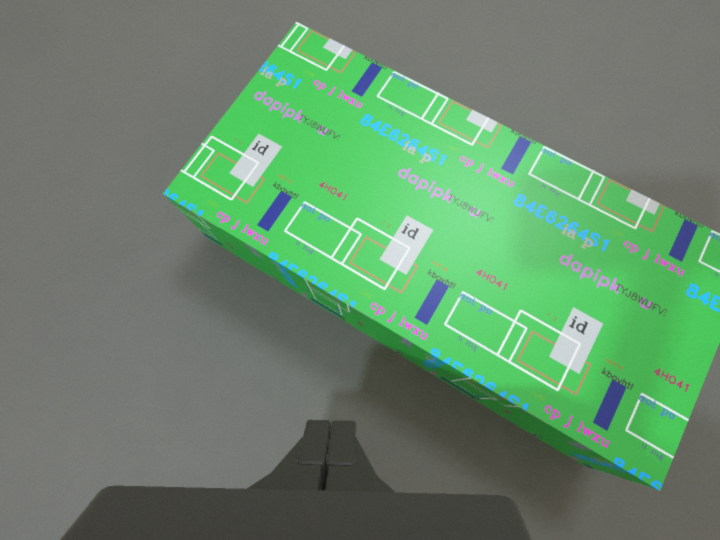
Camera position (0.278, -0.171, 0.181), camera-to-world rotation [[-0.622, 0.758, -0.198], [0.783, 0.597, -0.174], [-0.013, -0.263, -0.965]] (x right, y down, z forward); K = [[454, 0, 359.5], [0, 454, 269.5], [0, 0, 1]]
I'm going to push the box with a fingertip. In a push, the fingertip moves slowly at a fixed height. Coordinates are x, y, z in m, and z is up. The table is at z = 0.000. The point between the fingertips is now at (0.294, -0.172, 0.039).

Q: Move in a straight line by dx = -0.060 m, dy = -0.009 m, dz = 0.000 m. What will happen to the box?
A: It slides along with almost no turn.

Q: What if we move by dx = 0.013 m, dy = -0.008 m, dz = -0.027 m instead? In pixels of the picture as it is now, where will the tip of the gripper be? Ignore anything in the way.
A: (295, 446)

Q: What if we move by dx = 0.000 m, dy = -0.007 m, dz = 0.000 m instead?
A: (313, 421)

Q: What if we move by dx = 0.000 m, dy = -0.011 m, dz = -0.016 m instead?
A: (310, 411)

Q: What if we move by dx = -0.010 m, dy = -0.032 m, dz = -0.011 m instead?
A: (278, 346)
